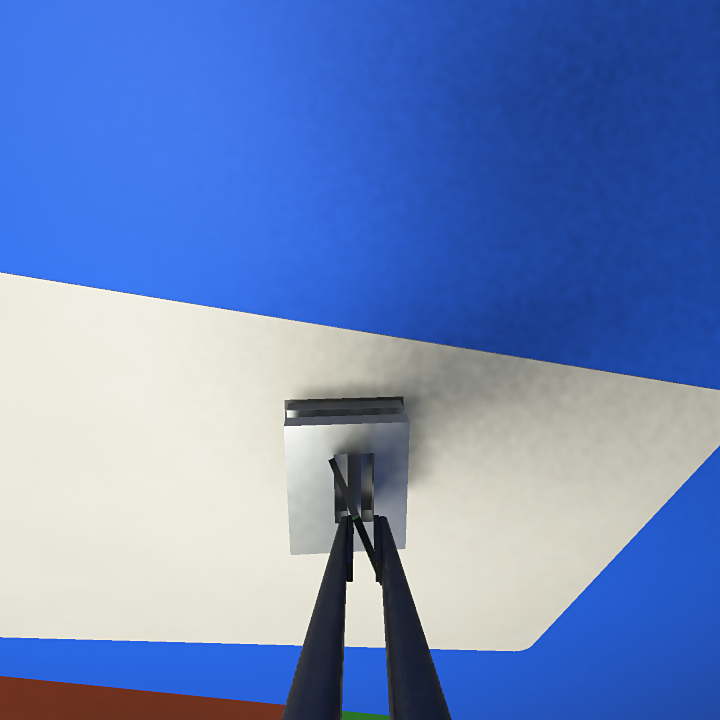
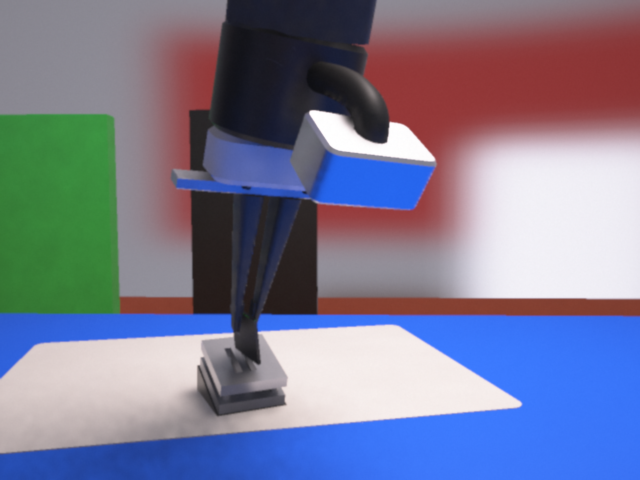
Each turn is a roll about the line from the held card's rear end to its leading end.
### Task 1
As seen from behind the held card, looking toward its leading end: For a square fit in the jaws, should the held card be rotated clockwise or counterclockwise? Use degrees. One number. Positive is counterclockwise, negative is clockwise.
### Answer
-19
